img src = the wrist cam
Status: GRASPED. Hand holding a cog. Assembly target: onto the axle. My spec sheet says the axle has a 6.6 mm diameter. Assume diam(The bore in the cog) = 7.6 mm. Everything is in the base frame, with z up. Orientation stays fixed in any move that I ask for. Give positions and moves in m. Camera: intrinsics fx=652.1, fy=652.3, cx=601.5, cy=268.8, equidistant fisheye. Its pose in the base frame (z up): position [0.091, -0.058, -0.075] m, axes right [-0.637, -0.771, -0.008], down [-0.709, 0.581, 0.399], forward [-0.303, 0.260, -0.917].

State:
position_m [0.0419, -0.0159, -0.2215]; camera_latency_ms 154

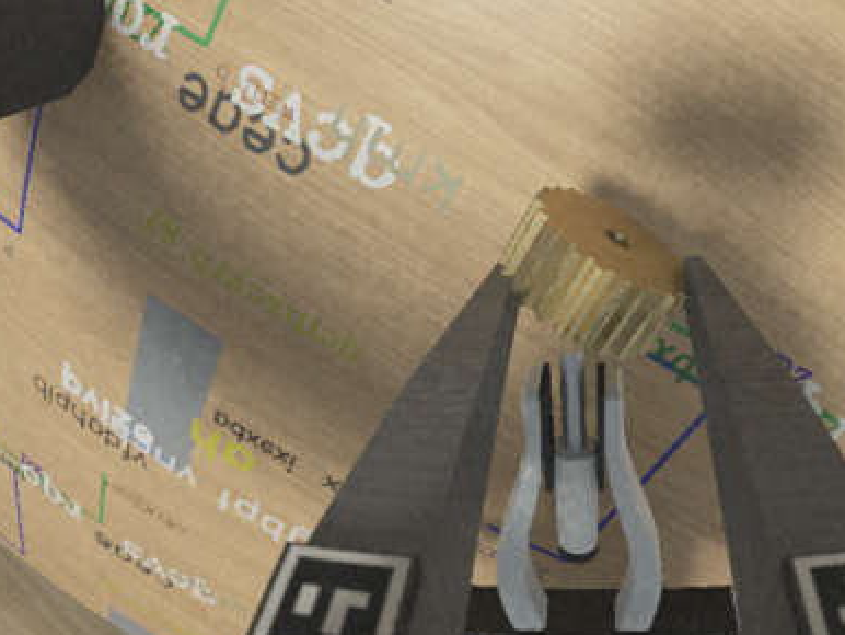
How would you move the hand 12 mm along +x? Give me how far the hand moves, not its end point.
[0.0120, 0.0000, 0.0000]
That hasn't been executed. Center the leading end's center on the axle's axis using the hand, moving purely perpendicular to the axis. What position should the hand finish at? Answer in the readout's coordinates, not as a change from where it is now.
[0.0433, -0.0143, -0.2219]
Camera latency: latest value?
154 ms
